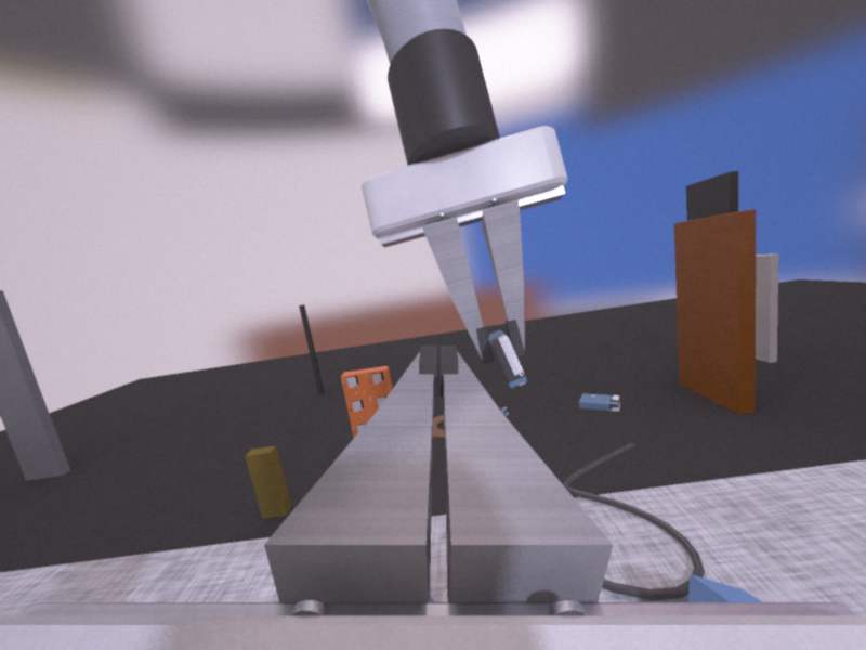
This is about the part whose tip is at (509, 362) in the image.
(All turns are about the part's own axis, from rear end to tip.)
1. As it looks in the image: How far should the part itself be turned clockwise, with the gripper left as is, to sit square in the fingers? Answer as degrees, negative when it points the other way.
10
